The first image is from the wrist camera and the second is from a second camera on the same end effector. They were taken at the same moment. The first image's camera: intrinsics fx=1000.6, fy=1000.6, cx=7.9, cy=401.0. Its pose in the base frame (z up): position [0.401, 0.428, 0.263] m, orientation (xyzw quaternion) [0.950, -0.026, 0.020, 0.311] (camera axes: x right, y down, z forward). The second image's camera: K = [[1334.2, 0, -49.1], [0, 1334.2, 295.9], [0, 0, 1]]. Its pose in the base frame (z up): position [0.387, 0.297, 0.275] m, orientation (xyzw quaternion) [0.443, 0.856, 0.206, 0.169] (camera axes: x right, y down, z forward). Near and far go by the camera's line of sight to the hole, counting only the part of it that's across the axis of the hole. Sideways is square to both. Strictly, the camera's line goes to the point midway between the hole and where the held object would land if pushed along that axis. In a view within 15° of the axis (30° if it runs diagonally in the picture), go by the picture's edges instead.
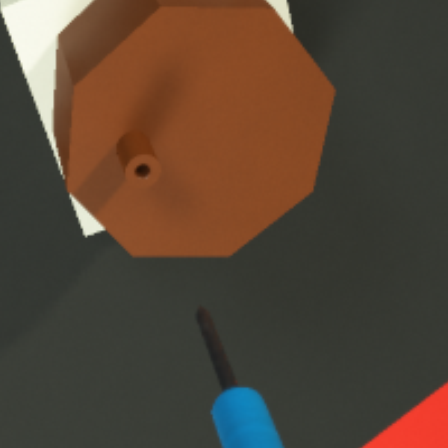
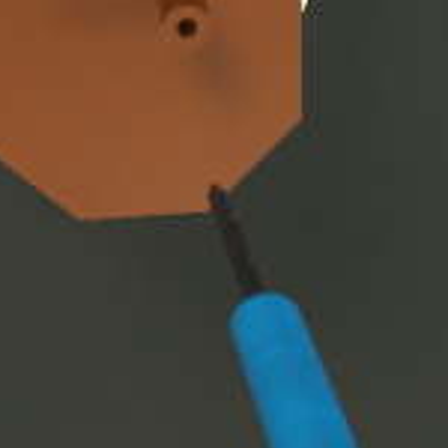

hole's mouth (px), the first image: [143, 171]
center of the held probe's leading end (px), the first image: [199, 306]
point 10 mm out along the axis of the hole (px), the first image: [151, 192]
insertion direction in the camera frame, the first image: [-0.05, -0.59, 0.81]
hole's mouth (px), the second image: [186, 28]
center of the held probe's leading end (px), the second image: [212, 183]
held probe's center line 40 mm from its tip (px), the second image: [286, 377]
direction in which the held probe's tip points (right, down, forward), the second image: [0.00, -0.51, 0.86]
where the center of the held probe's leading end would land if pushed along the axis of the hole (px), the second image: [190, 31]
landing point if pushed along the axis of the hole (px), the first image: [143, 167]

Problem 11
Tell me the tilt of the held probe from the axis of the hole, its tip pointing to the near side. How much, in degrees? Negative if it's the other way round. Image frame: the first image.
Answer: -6.1

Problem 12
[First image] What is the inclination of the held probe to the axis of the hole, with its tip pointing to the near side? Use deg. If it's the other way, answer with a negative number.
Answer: -6.1
